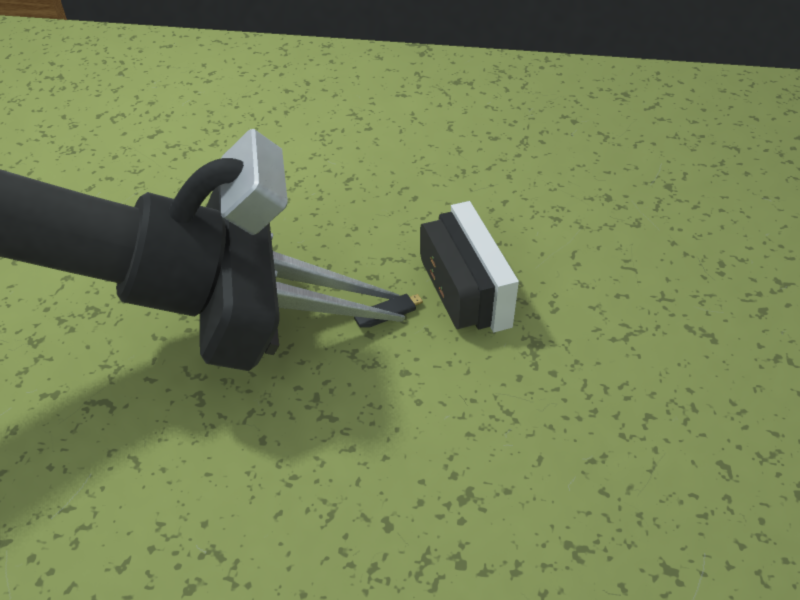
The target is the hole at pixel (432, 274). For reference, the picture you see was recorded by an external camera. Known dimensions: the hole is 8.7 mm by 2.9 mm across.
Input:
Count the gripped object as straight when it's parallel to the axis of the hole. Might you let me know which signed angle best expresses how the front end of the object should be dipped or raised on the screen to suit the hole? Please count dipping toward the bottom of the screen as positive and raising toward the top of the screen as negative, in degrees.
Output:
+6°
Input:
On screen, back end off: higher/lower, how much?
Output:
Lower, 6°
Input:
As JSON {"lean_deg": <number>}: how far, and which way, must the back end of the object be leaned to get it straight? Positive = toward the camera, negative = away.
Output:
{"lean_deg": -7}
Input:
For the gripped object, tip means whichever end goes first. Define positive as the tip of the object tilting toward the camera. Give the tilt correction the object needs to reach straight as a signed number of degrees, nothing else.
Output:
7
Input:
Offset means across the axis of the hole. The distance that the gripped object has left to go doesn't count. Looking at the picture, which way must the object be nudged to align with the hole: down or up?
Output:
Up
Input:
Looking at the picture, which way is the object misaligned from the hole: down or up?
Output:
Down
